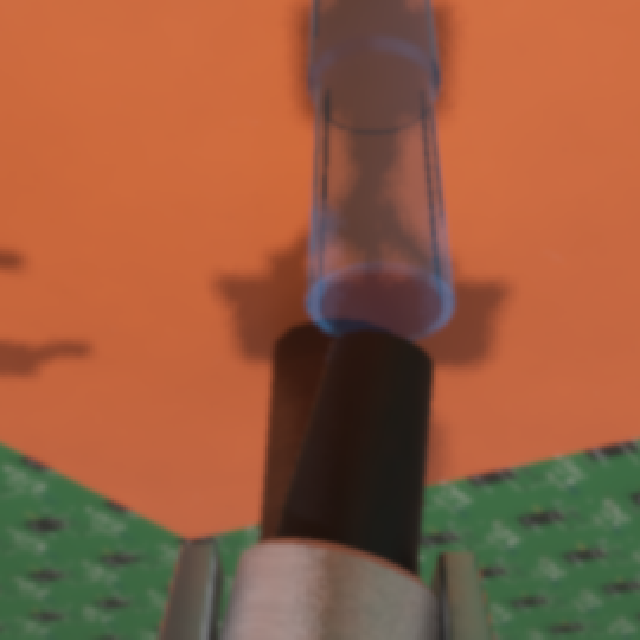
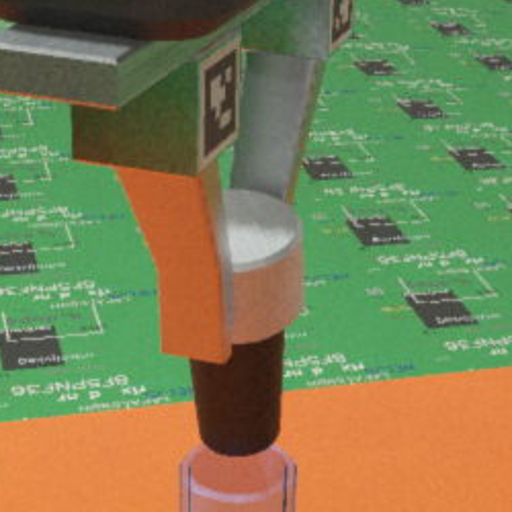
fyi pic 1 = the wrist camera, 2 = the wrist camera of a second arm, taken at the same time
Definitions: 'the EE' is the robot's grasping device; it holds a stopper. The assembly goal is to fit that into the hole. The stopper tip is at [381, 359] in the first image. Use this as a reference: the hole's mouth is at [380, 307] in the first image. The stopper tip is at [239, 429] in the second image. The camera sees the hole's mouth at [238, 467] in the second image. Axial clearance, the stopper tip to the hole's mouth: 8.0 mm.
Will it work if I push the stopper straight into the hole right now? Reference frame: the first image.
Not yet. Swing the stopper's tail end 11° to the right, pivoting on its tip. Then guide it straight in.
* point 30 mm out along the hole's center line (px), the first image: [387, 528]
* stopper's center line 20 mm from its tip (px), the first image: [353, 508]
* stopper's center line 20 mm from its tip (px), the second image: [235, 341]
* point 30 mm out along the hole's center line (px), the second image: [242, 319]
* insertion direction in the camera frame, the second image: [-0.06, 0.92, 0.39]
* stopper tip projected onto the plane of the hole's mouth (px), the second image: [238, 467]
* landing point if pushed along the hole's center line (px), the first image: [380, 308]
